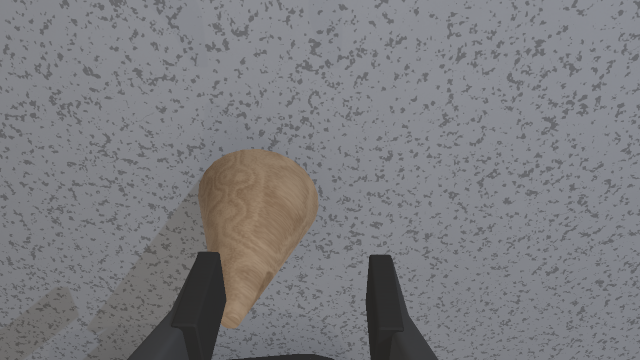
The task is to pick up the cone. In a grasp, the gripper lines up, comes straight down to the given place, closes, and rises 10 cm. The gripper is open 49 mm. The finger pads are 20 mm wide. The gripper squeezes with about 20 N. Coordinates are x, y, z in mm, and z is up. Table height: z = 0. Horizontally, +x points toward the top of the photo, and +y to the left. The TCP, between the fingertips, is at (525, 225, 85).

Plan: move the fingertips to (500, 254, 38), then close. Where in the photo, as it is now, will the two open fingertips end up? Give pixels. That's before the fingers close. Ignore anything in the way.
(188, 245) and (294, 246)

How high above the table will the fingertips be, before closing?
38 mm

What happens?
It's held firmly, and lifts cleanly.
